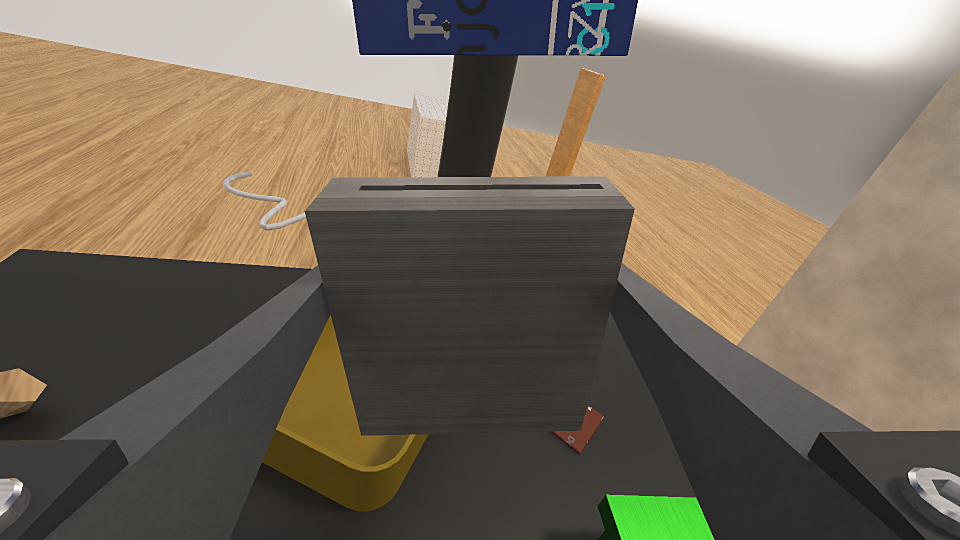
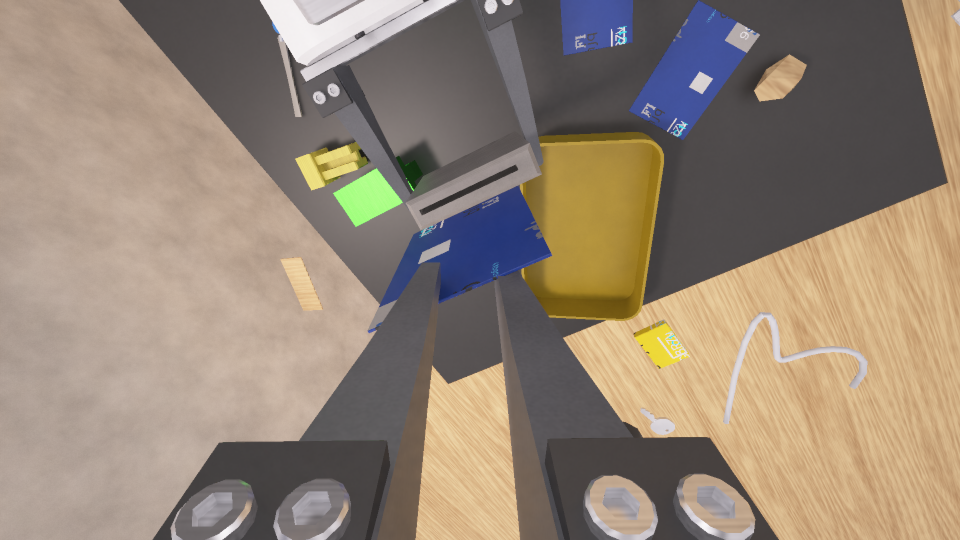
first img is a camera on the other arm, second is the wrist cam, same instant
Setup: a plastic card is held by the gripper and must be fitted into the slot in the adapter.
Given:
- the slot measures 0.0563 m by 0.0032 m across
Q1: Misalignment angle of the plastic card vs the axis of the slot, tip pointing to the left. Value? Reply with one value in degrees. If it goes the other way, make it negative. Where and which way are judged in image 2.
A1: 0
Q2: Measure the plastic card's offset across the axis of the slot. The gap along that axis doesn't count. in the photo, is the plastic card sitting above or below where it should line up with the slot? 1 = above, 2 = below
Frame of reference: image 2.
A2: 2
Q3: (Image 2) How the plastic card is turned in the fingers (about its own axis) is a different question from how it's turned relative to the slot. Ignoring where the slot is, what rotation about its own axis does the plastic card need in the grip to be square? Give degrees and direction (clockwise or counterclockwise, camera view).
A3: 26° clockwise
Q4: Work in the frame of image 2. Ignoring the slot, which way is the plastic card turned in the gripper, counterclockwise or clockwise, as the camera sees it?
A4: It's turned counterclockwise in the gripper.
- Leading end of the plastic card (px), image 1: (494, 55)
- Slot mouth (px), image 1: (481, 187)
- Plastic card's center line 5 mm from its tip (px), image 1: (495, 26)
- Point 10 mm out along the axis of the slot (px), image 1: (482, 143)
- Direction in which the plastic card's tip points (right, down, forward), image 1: [-0.01, 0.84, 0.55]
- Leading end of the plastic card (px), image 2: (465, 211)
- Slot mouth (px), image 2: (467, 190)
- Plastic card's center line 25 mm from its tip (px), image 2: (463, 226)
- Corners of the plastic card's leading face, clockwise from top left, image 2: (416, 232), (515, 186), (516, 188), (417, 234)
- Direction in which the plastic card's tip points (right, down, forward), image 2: [0.00, -0.40, 0.92]
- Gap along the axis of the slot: 27 mm
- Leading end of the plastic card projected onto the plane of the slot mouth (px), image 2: (466, 197)
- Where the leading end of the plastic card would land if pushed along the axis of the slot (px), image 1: (491, 182)
